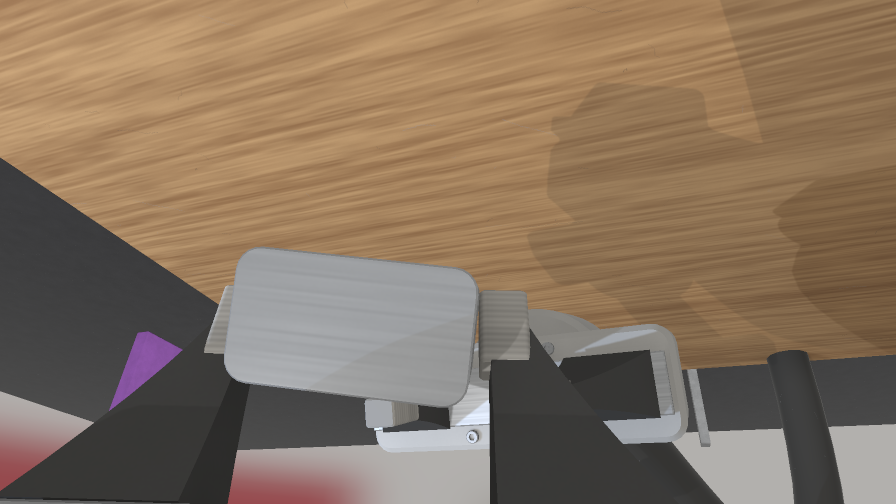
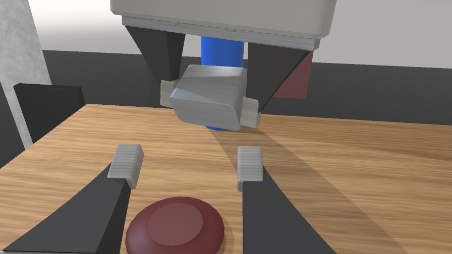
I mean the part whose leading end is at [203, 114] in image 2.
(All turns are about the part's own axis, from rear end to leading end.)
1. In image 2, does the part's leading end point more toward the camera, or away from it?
Toward
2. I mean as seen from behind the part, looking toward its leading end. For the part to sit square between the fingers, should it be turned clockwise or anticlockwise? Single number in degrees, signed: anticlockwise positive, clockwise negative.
5.2
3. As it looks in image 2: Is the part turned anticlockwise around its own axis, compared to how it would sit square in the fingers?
Yes
